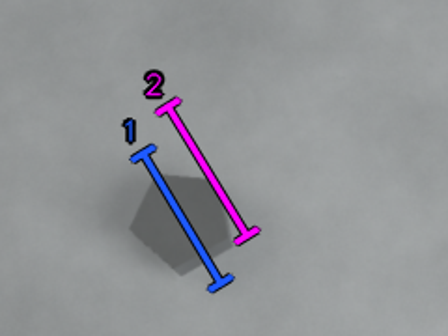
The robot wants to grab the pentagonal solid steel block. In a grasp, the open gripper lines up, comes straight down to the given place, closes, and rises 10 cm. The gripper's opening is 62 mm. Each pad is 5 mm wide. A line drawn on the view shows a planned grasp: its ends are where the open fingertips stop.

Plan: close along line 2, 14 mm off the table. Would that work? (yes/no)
no
